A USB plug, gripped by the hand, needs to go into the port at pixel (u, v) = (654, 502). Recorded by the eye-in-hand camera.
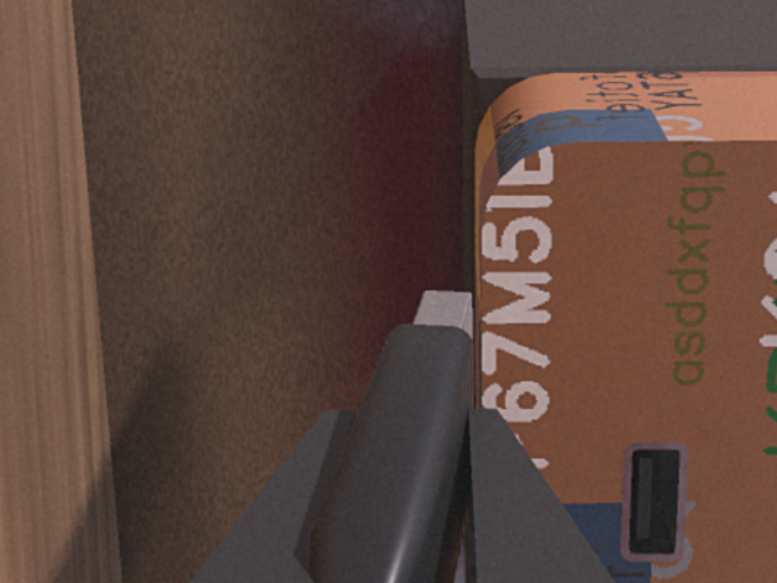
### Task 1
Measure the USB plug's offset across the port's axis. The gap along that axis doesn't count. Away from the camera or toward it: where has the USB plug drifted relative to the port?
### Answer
Toward it

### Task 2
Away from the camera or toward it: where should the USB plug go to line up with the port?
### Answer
Away from it

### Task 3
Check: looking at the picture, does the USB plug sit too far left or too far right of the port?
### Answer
Too far left

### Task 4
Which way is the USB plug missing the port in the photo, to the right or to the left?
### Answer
It's missing it to the left.

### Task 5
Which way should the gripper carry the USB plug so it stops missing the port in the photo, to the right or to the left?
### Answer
It should carry it to the right.

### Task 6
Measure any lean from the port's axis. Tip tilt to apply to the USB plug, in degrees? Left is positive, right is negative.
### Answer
+7°
